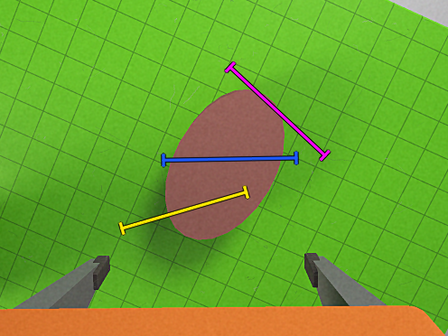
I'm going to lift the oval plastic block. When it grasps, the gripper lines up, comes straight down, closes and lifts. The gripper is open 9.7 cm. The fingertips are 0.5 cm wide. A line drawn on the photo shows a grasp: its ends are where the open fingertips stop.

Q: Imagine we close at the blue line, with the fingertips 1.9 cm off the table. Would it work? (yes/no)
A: yes
